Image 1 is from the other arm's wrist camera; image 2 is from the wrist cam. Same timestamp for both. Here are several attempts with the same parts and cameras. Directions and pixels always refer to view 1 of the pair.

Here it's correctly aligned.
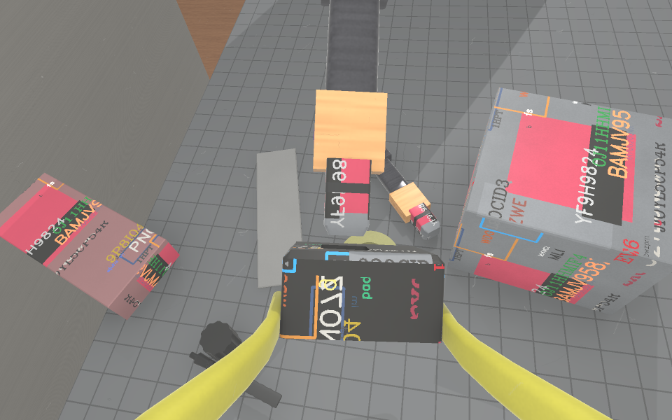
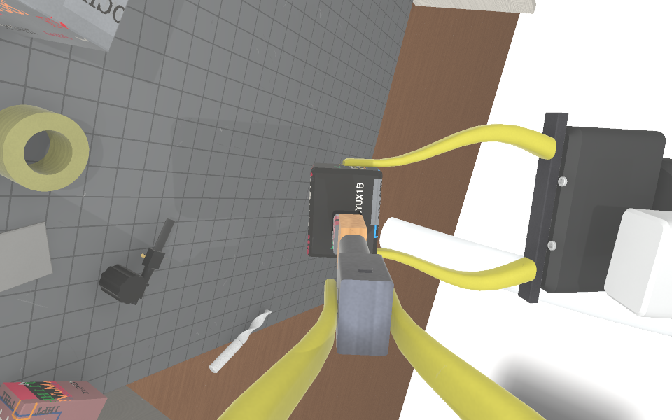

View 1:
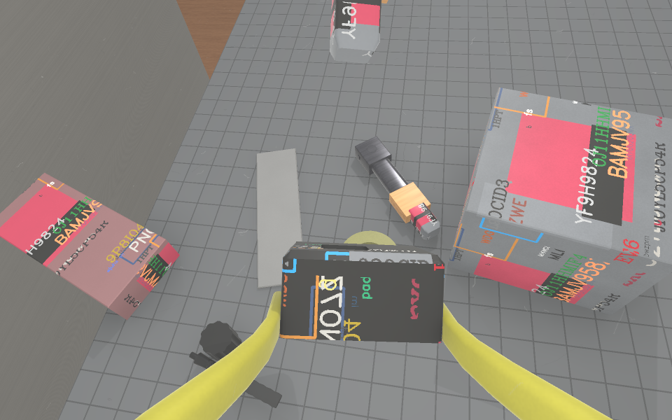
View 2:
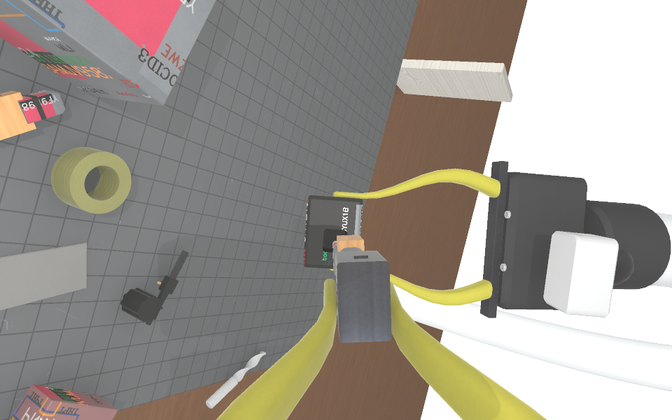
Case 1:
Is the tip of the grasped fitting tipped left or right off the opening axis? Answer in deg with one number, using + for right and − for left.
0.0
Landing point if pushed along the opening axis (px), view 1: (345, 248)
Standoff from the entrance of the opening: 53 mm

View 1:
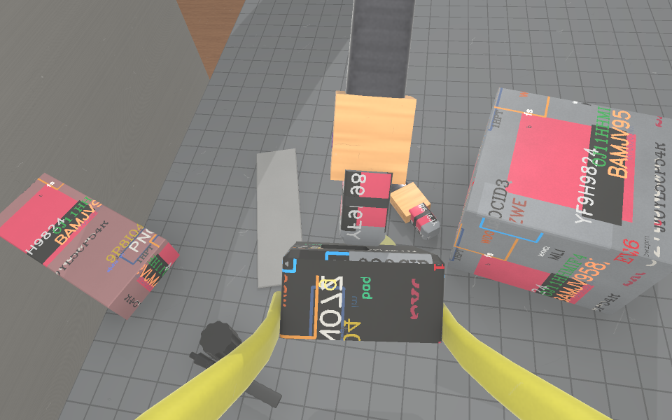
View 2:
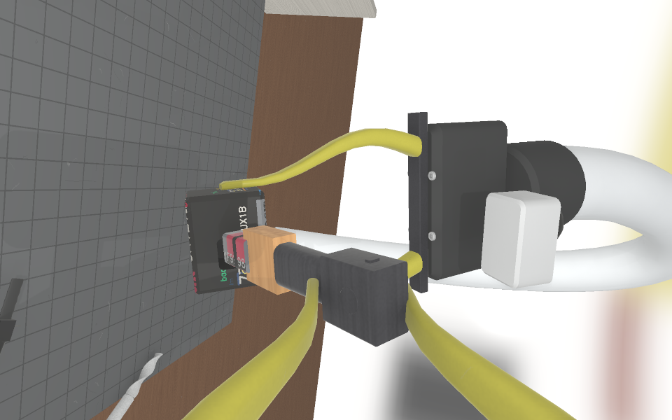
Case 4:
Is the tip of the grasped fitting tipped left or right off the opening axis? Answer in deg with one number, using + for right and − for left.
-2.8
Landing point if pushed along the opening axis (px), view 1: (360, 247)
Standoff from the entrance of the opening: 3 mm
